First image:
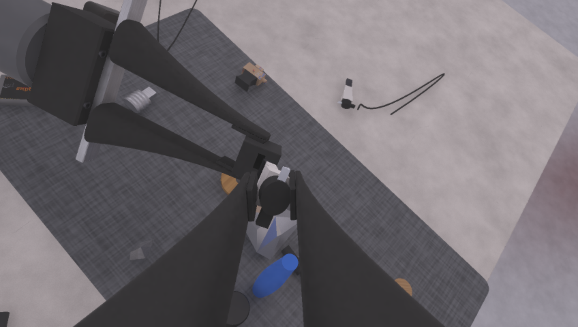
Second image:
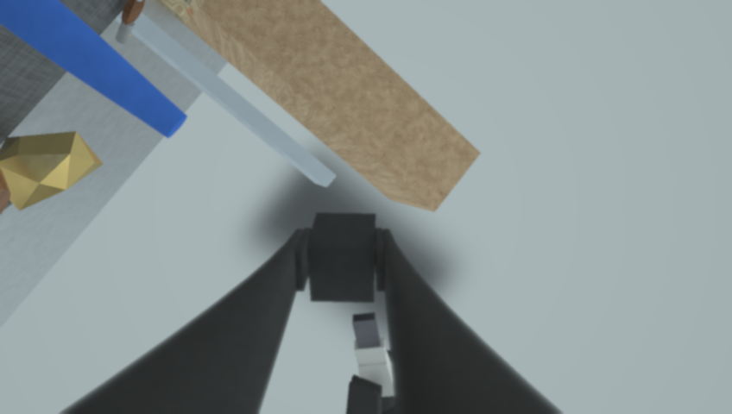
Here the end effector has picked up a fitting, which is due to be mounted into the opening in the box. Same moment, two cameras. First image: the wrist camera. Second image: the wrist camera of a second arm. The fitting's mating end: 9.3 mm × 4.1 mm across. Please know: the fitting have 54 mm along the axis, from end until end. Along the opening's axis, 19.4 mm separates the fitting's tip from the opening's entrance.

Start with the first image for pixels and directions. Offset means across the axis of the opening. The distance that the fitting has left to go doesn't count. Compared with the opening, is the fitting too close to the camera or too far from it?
Too close

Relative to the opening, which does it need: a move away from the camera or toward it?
away

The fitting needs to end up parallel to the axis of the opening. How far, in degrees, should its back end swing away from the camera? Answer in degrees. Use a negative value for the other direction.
+7

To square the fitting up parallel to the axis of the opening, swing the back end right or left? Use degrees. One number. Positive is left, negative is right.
+7

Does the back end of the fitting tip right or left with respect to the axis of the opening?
Right

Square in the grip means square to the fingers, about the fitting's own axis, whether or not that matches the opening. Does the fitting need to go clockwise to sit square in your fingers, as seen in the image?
No

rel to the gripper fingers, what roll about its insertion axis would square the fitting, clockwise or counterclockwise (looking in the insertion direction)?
counterclockwise

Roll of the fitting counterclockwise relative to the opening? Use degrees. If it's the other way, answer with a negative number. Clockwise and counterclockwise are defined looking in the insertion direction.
-1

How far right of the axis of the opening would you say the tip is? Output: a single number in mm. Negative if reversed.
+3

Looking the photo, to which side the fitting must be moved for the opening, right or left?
Left

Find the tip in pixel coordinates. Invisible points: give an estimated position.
(263,167)

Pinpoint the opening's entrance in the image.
(259,161)

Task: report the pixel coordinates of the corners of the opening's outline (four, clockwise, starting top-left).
(258,153), (265,156), (259,170), (252,167)

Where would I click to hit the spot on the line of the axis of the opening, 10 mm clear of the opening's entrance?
(257,167)

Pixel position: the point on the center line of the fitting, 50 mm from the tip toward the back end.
(274,195)

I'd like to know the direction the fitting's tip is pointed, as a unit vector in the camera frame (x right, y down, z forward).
[-0.16, -0.21, 0.96]

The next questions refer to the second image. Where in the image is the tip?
(363,316)

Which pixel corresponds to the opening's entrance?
(351,280)

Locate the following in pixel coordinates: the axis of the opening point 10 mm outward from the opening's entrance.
(352,301)

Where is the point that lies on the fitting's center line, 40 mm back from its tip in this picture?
(377,380)

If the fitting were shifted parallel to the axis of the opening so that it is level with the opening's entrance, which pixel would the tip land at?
(363,276)

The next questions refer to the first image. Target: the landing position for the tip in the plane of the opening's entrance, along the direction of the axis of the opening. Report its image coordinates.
(265,157)

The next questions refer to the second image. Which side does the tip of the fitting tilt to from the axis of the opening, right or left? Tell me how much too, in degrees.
Left, 8°

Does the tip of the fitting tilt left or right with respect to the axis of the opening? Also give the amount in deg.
Left, 8°
